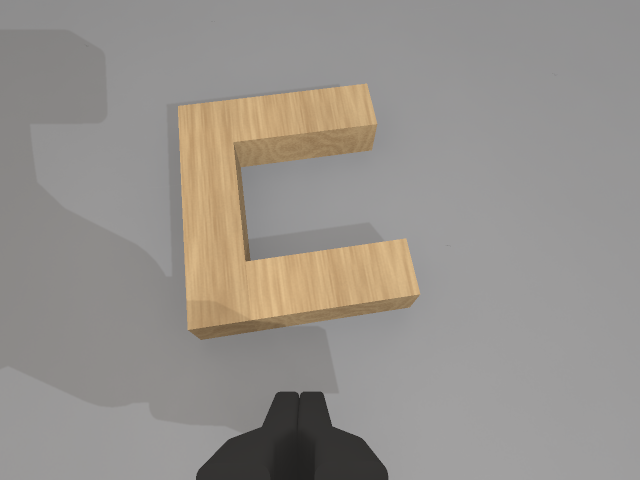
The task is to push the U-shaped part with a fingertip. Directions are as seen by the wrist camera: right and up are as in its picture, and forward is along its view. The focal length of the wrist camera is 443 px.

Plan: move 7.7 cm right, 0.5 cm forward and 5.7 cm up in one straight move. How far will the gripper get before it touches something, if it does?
All the way

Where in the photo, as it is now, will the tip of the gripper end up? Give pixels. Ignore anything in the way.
(534, 250)

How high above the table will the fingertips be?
3.1 cm

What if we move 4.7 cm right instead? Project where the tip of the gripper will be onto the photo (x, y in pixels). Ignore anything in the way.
(446, 428)
